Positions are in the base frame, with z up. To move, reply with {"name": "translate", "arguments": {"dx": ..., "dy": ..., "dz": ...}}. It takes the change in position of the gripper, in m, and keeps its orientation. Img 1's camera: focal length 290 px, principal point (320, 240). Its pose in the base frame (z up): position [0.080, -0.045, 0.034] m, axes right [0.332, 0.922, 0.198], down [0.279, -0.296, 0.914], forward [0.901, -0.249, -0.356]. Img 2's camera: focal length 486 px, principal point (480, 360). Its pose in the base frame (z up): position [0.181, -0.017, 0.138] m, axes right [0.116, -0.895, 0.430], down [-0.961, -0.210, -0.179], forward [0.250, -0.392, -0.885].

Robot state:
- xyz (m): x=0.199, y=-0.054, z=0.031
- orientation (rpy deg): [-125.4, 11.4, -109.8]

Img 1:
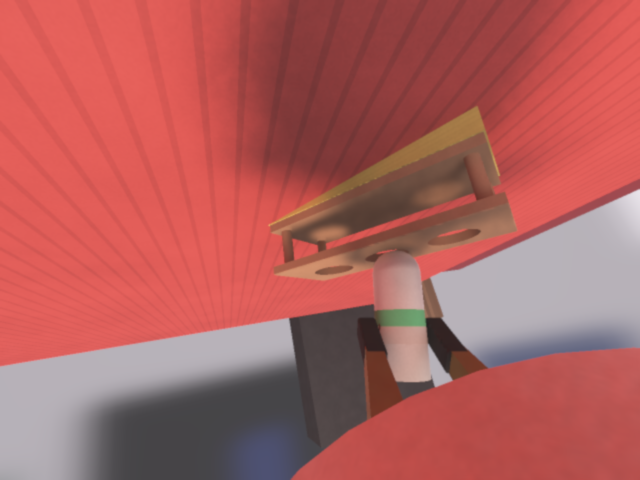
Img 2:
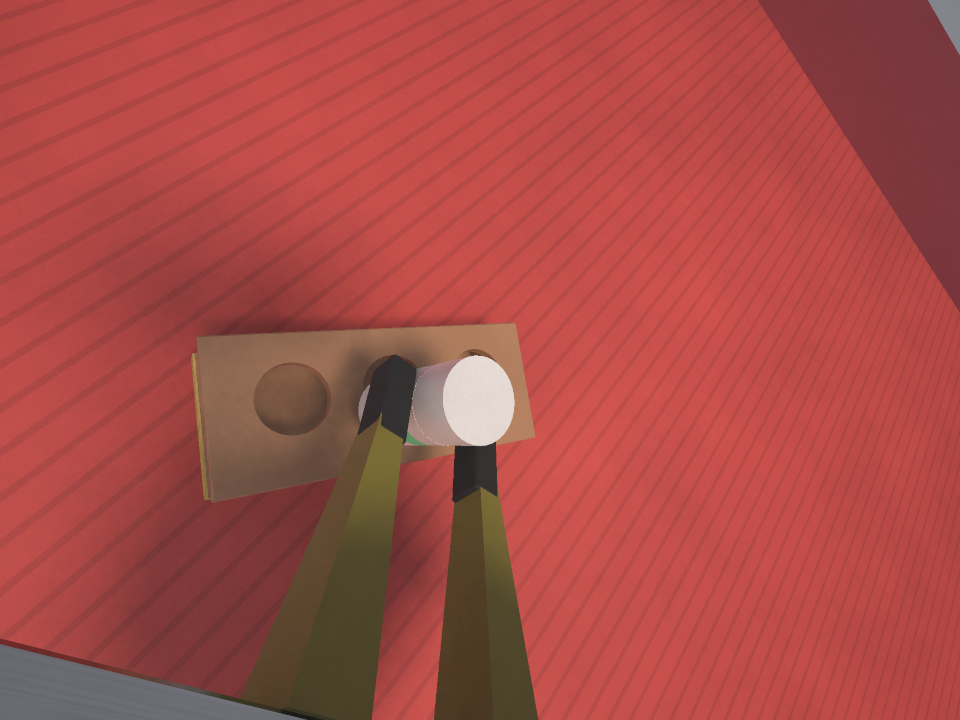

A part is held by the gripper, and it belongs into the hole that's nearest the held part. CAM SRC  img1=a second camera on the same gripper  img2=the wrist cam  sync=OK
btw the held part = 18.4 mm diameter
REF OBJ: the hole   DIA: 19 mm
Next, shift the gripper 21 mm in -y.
{"name": "translate", "arguments": {"dx": 0.000, "dy": -0.021, "dz": 0.000}}
